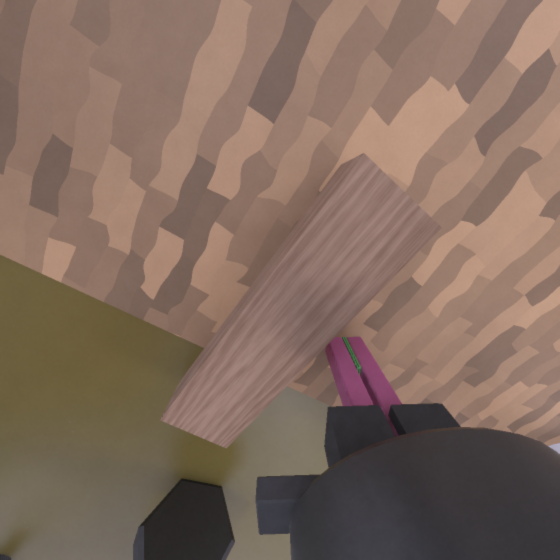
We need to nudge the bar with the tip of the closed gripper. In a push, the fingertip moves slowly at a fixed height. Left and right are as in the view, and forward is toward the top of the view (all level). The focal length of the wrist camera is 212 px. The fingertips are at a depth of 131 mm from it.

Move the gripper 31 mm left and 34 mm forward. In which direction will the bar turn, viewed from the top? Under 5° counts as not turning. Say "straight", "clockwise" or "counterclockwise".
counterclockwise

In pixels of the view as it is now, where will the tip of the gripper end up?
(293, 295)

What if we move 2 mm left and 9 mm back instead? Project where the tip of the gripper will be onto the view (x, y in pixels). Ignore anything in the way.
(337, 355)
